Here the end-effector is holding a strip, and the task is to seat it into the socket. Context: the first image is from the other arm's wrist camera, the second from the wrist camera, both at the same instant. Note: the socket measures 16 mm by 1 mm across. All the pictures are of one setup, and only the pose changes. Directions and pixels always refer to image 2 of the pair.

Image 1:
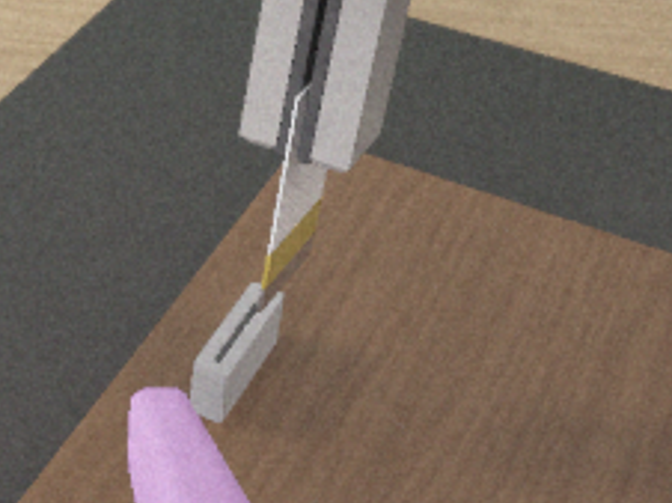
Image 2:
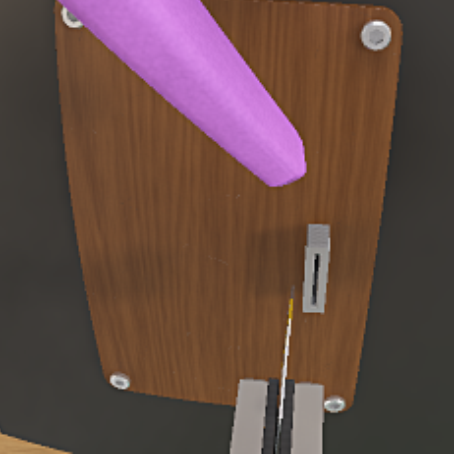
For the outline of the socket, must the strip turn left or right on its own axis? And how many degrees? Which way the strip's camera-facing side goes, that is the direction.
Left, 3°

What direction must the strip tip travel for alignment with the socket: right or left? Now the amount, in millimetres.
Right, 5.3 mm

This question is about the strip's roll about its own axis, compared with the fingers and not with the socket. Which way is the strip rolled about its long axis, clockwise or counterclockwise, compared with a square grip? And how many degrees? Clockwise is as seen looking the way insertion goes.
Clockwise, 3°

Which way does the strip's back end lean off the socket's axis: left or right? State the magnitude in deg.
Left, 1°

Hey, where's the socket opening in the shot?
(315, 281)

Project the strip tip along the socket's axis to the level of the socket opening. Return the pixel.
(292, 279)

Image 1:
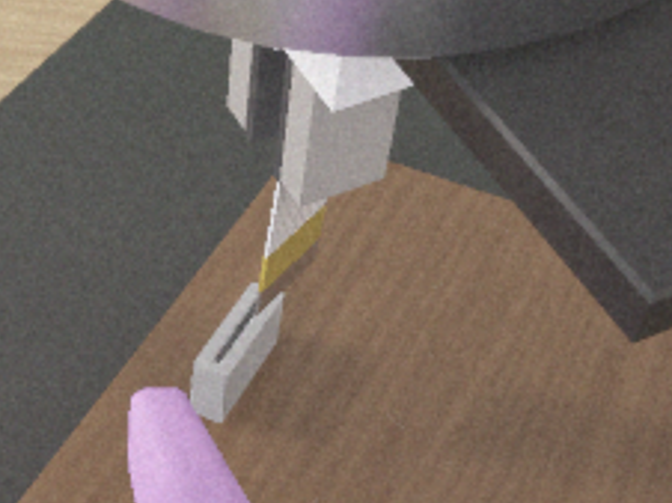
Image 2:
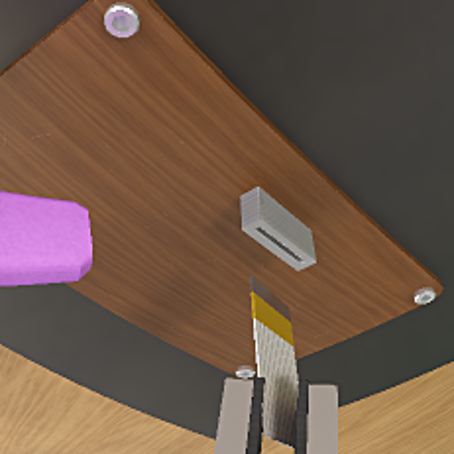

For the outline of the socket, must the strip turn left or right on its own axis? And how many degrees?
Left, 8°

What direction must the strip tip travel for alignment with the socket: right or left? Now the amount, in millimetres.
Right, 3.2 mm

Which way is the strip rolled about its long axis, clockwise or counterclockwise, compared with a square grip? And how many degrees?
Counterclockwise, 29°

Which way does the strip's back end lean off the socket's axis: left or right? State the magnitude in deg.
0°

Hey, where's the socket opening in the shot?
(280, 246)

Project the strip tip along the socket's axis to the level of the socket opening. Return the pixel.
(266, 259)

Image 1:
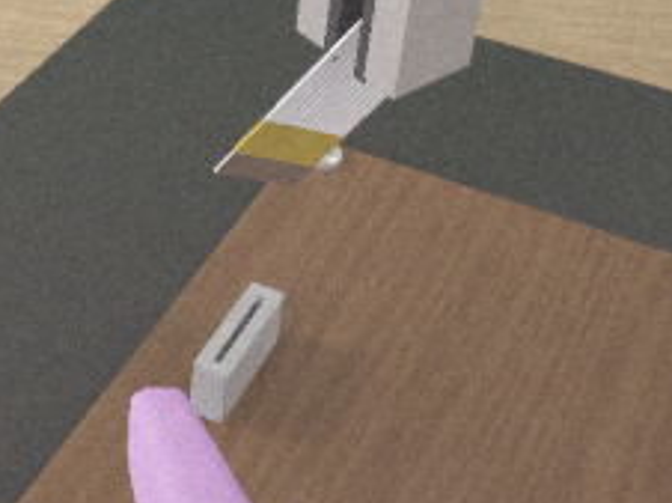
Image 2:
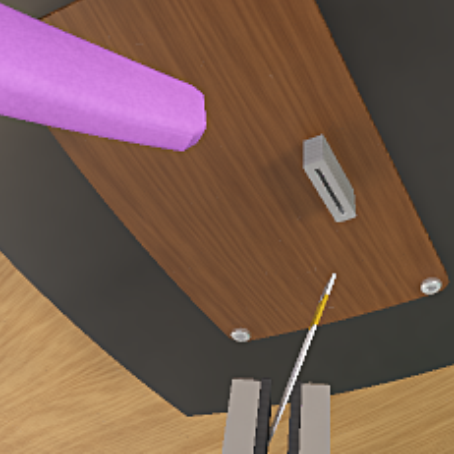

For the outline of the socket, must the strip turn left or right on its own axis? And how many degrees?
Left, 33°

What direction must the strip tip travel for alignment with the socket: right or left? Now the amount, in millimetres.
Right, 0.9 mm

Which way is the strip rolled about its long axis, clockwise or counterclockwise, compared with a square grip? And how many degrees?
Clockwise, 3°

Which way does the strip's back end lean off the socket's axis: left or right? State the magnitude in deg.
Left, 21°

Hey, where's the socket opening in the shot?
(330, 192)

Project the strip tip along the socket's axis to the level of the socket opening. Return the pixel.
(326, 185)

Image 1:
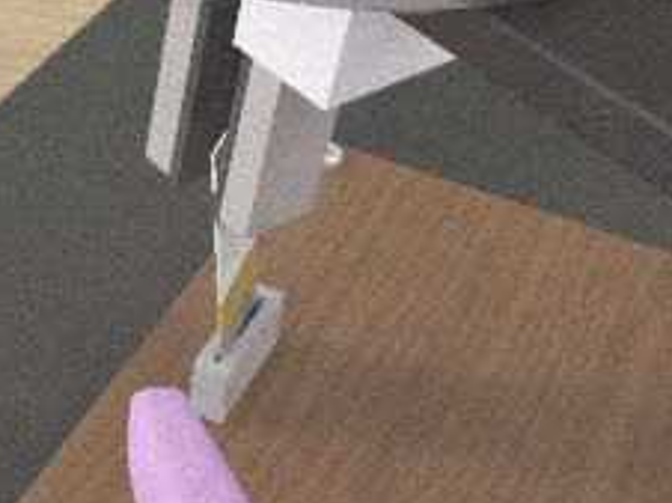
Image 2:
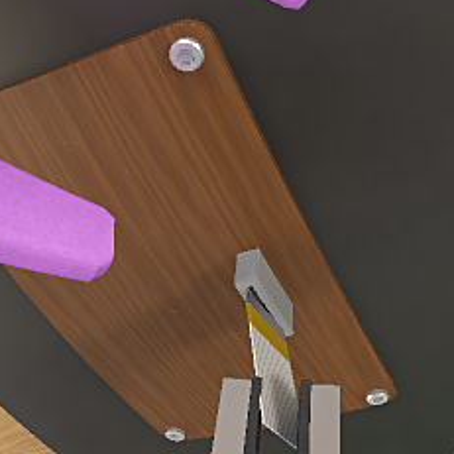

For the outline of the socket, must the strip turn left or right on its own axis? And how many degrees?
Right, 7°

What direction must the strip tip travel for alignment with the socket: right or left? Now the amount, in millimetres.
0.0 mm

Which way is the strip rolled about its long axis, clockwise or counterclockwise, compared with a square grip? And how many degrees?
Counterclockwise, 31°

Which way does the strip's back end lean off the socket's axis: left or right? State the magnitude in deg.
Right, 7°

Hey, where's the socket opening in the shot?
(265, 310)

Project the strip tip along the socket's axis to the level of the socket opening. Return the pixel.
(264, 310)

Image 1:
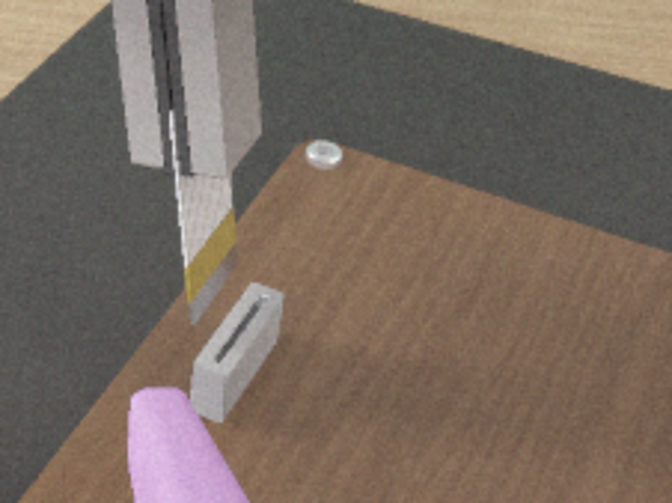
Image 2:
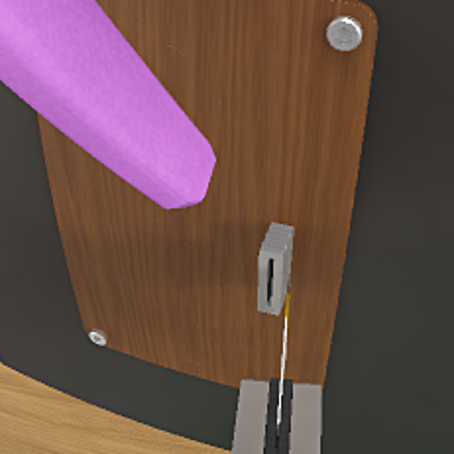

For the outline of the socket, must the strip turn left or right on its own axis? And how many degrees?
Right, 1°

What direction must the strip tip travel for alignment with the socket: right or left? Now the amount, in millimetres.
Left, 5.0 mm

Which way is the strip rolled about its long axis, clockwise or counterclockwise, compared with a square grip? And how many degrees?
0°

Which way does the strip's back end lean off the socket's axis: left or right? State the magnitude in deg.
Right, 10°

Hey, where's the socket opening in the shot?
(269, 284)

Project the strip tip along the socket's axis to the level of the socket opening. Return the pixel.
(291, 293)
